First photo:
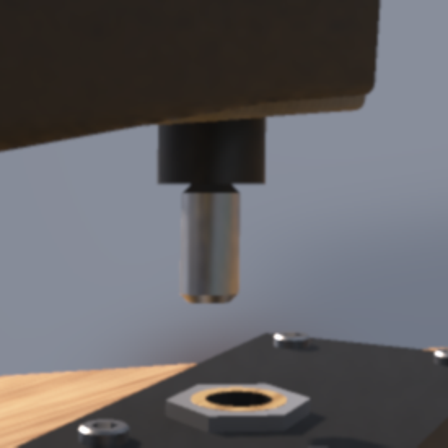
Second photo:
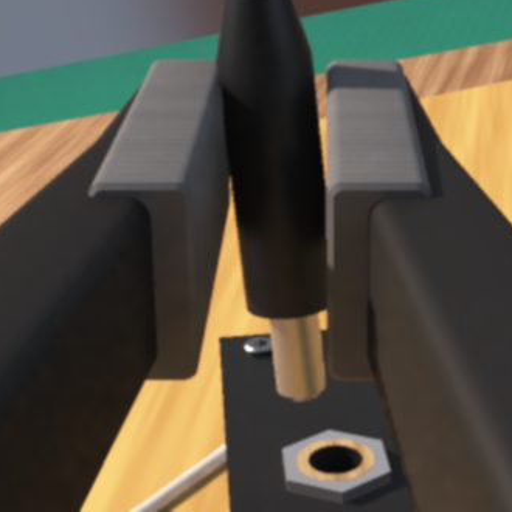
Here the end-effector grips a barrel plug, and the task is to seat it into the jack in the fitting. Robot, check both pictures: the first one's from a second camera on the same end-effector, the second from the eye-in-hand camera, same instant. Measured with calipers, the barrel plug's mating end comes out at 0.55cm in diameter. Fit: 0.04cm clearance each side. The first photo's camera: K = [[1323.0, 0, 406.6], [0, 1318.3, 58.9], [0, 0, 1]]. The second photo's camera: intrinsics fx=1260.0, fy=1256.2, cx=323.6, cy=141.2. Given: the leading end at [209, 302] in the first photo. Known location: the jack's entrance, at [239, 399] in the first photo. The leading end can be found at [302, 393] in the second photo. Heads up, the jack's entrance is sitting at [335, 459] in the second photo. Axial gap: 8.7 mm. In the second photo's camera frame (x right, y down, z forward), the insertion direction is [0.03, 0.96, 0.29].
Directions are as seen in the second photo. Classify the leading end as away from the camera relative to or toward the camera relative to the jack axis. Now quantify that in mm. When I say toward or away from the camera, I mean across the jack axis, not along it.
toward, 0.3 mm
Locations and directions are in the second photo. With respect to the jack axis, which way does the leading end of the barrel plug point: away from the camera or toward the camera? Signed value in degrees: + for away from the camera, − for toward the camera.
-3
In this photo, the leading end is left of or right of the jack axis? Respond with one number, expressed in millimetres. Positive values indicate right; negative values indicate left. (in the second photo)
-3.5
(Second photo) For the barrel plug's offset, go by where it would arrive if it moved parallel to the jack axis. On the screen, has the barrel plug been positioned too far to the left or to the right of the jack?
It has been positioned too far to the left.
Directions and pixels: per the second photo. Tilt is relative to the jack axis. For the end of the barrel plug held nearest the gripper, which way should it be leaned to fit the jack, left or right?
right
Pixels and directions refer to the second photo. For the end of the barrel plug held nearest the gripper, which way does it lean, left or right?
left
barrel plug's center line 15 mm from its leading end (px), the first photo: [212, 142]
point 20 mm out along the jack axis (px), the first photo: [249, 184]
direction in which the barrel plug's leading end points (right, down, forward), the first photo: [0.00, 1.00, -0.09]
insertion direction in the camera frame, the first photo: [-0.05, 1.00, -0.01]
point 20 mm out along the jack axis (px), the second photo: [330, 299]
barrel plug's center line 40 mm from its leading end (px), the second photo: [262, 42]
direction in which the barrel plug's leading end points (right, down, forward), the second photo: [0.10, 0.97, 0.24]
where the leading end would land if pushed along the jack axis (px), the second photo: [305, 462]
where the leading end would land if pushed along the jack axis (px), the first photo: [204, 395]
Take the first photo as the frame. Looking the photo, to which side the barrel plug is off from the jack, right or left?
Left
